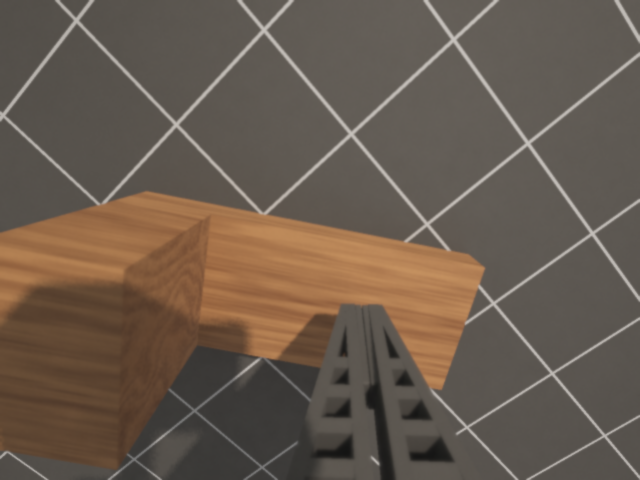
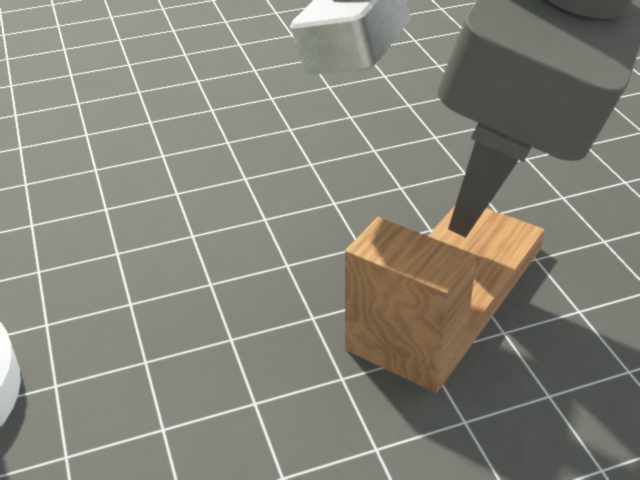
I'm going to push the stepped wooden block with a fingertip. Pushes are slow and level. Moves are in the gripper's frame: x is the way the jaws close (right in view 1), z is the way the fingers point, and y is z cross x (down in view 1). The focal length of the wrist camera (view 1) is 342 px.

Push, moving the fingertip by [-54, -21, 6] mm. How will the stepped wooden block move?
It slides, and turns counterclockwise by about 5° (seen from above).

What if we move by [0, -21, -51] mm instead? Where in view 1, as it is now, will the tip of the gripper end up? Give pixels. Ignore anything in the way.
[400, 476]

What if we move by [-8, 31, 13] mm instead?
[329, 354]
